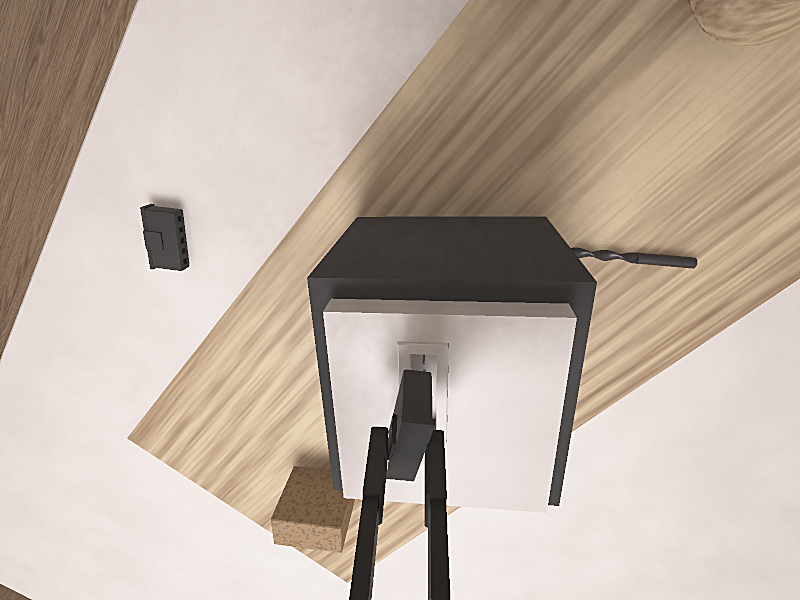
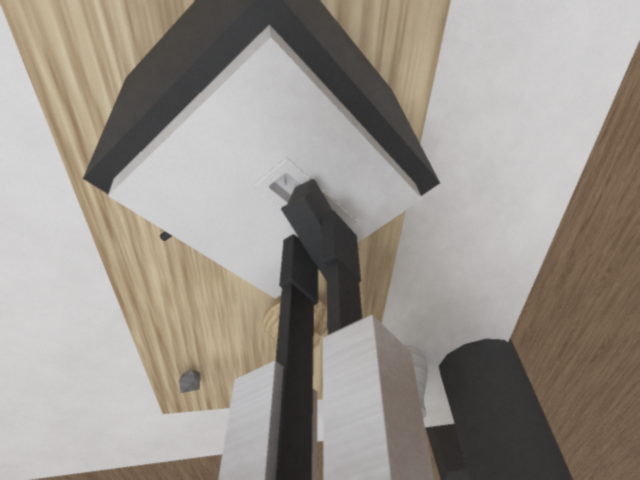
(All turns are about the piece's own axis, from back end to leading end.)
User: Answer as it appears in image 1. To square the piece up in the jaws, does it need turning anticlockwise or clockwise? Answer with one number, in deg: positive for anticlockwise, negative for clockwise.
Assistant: 7.4
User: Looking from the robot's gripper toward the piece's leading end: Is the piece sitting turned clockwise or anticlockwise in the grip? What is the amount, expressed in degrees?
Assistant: Clockwise, 7.4 degrees
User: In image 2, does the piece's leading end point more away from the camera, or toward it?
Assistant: Away
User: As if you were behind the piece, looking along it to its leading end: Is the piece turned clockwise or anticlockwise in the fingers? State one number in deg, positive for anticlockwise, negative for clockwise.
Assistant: -7.4
